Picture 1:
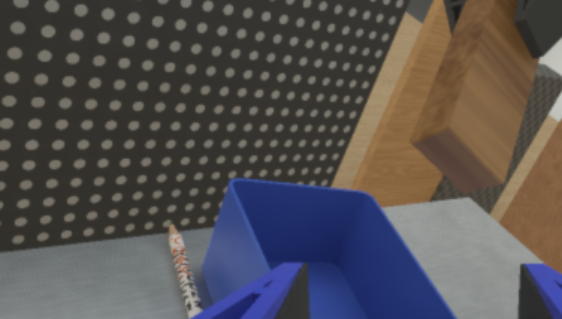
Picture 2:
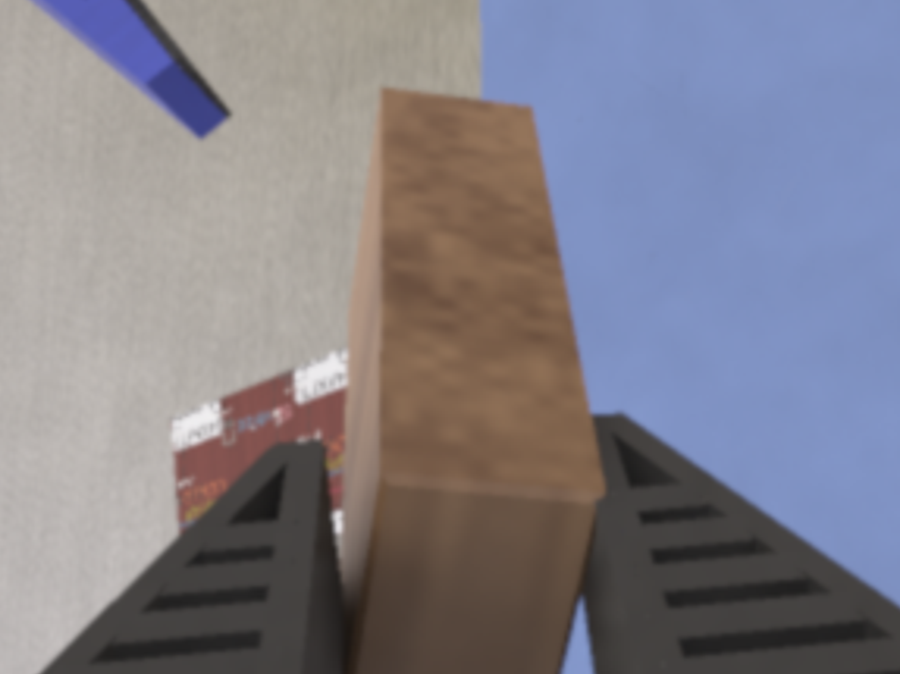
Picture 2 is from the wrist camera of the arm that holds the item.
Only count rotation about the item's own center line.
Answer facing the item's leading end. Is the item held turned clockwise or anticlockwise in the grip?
anticlockwise
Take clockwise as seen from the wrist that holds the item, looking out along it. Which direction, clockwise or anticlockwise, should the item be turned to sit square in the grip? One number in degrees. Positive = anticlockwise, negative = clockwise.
+12
